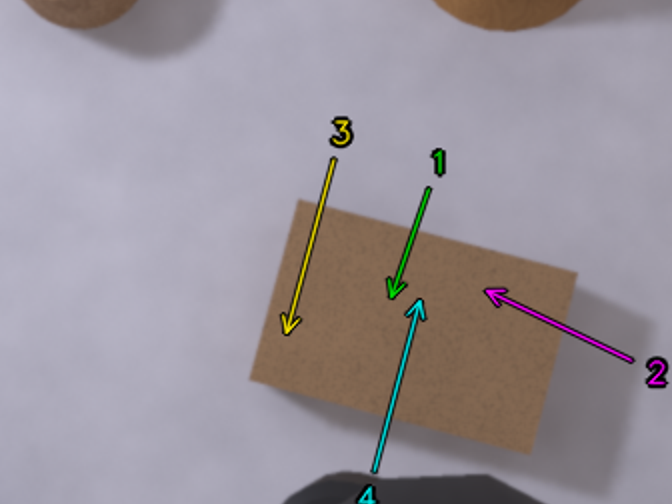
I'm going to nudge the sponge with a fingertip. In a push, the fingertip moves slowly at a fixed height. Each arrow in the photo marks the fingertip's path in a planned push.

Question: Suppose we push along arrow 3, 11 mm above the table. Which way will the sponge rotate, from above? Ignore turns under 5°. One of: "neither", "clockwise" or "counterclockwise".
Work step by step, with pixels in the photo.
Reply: The push goes from (333, 159) to (286, 332).
In the photo, it goes mostly down.
The center of mass is at (414, 329).
The push's line passes left of the center of mass.
Pushing down, left of the center of mass, turns it counterclockwise.
Answer: counterclockwise
